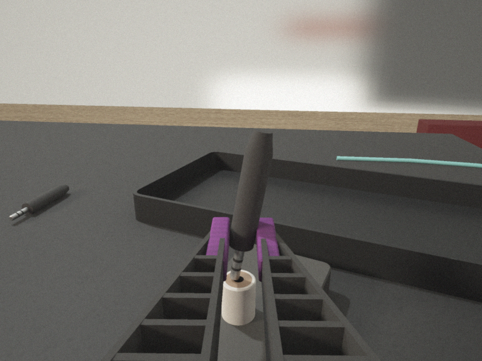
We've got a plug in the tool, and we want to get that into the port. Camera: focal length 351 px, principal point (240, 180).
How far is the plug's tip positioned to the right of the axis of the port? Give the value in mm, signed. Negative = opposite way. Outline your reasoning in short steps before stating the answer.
Bottom at (234, 278), port at (238, 279)
Gap along the axis ≈ 0.3 mm
Pushed straight in, it lands at (234, 279)
Its miss has a component of 4.3 px to the left
Scale that way ≈ 2.81 px/mm
Offset = 4.3 / 2.81 = 1.5 mm
Answer: -1.5
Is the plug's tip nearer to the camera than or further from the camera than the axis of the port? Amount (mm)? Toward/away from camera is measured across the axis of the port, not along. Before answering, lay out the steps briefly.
Bottom at (234, 278), port at (238, 279)
Gap along the axis ≈ 0.3 mm
Pushed straight in, it lands at (234, 279)
Its miss has a component of 0.2 px further from the camera
Scale that way ≈ 1.72 px/mm
Offset = 0.2 / 1.72 = 0.1 mm
Answer: 0.1 mm further
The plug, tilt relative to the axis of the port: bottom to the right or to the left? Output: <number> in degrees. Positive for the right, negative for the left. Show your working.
Bottom at (234, 278)
50 mm back along its center line: (260, 143)
If it were straight, that would be at (234, 141)
The difference has a component of 26.7 px to the right
At about 3.26 px/mm, that's 26.7 / 3.26 = 8.2 mm
Its upper end leans asin(8.2 / 50) = 9° that way, so its bottom points to the left
Answer: -9
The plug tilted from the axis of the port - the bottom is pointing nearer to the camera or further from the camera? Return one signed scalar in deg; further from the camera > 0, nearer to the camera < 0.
0
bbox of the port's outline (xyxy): [233, 276, 243, 282]
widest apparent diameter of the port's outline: 11 px
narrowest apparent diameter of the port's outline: 7 px
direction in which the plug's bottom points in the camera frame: [-0.17, 0.92, 0.35]
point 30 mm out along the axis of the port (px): (238, 202)
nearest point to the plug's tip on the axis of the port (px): (238, 278)
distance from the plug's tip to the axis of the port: 1.5 mm
